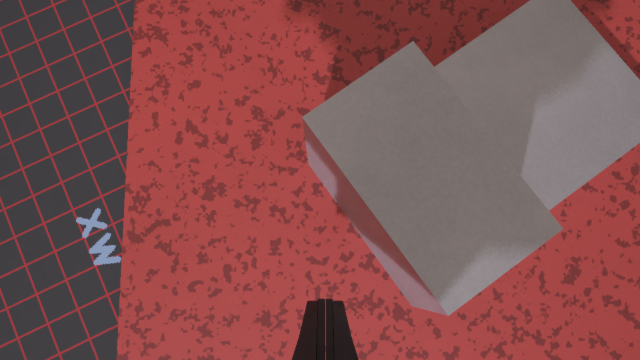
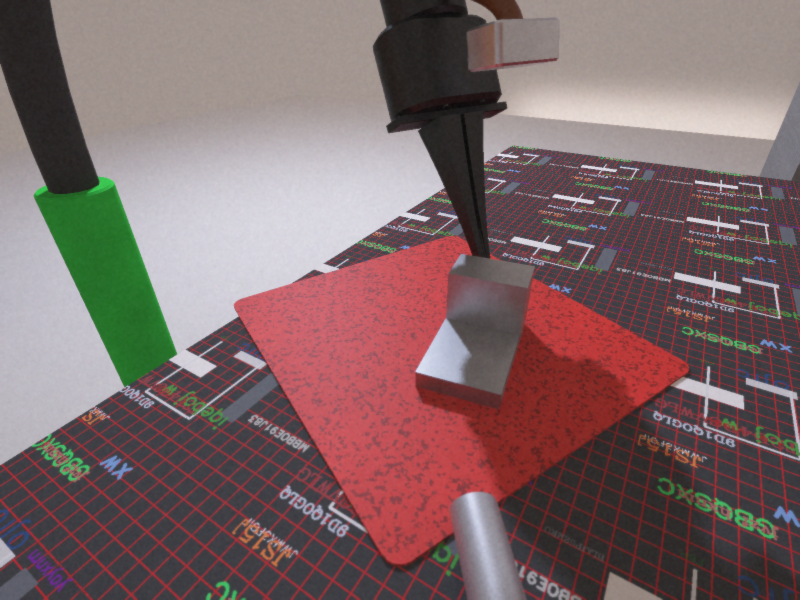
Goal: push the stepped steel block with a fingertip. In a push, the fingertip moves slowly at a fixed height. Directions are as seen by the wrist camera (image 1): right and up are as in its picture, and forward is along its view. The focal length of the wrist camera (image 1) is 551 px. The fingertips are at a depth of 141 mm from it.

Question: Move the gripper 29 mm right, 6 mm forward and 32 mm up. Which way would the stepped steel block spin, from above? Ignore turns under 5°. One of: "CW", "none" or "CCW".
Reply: none
